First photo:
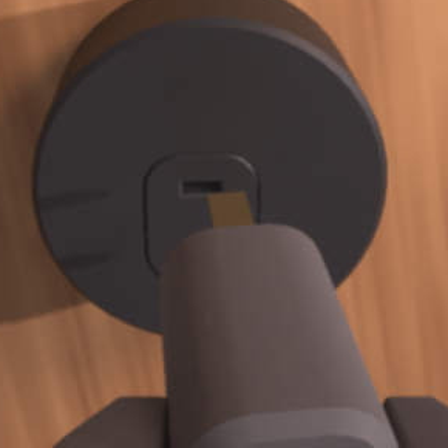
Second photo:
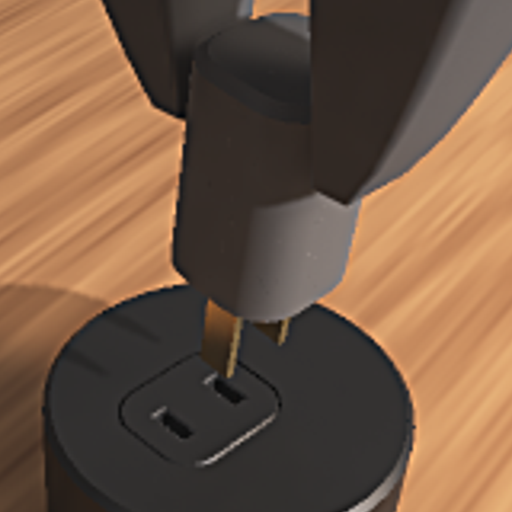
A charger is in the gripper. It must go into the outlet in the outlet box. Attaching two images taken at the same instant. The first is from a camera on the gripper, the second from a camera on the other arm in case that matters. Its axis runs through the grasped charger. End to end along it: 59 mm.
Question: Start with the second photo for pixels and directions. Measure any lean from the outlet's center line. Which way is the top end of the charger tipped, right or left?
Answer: It's tipped right.
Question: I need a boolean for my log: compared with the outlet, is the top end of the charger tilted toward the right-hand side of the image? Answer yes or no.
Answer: yes
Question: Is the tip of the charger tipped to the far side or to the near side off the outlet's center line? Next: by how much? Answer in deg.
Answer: Far side, 3°
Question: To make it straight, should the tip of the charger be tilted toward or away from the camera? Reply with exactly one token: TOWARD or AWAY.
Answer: TOWARD
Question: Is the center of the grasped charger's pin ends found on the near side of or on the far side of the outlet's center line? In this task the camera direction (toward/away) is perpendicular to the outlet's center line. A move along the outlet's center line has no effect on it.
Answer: Far side
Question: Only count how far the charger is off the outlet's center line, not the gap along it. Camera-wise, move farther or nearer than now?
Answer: Nearer
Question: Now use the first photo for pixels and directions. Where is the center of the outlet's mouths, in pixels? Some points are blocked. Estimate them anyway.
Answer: (201, 219)
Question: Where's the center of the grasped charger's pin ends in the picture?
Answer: (226, 229)
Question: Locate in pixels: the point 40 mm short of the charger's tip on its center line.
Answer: (263, 395)
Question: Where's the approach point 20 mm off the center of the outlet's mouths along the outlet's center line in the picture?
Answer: (204, 282)
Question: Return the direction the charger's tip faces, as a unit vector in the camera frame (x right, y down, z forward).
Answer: [-0.13, -0.27, 0.96]
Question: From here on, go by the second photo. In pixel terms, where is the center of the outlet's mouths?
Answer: (199, 406)
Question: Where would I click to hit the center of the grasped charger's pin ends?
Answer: (242, 350)
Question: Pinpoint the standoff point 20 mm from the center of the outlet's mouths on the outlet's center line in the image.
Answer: (206, 320)
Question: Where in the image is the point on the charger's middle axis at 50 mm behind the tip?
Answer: (285, 107)
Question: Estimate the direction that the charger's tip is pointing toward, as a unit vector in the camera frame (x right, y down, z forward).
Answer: [-0.08, 0.65, 0.75]
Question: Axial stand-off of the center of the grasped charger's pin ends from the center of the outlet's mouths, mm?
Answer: 13 mm
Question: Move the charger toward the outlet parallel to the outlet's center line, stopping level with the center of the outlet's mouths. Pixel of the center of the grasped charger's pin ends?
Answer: (236, 403)
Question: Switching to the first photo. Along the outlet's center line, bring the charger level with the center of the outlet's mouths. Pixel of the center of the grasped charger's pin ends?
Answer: (222, 193)
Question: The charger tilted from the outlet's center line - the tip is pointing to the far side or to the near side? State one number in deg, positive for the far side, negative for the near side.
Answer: 0
